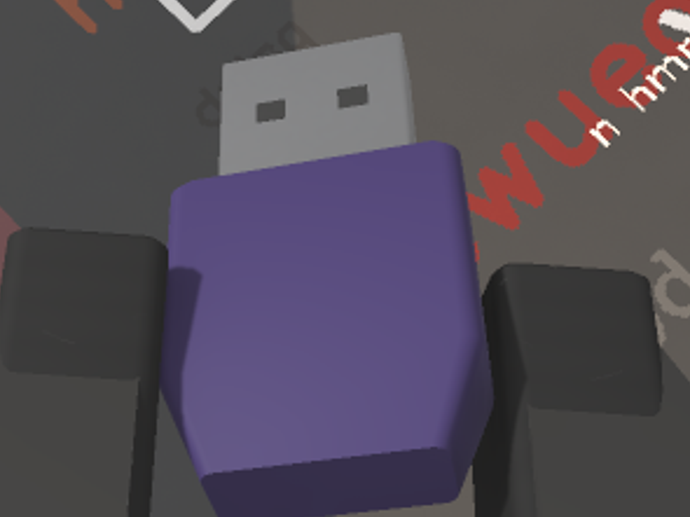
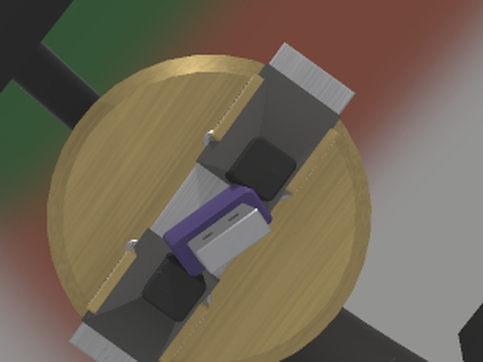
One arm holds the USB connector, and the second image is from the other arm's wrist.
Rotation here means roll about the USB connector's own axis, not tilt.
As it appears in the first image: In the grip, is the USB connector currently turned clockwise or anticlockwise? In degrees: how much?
anticlockwise, 18.5°

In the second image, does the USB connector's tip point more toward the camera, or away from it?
toward
